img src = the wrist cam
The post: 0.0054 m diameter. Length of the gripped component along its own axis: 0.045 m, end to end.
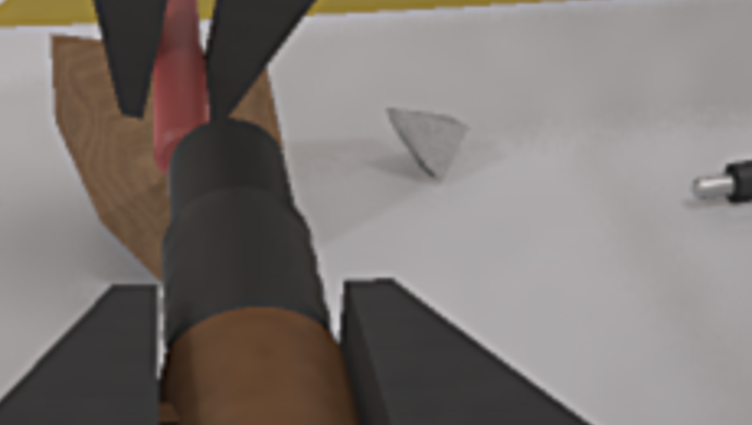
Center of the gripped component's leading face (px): (227, 168)
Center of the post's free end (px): (183, 157)
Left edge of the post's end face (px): (160, 159)
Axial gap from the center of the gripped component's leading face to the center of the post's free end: 8.2 mm
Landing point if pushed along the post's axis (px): (221, 124)
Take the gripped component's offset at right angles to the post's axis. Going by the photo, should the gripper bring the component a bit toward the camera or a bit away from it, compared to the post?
A bit away from the camera, 2.9 mm.
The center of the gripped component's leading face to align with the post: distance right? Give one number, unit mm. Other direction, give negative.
-3.6
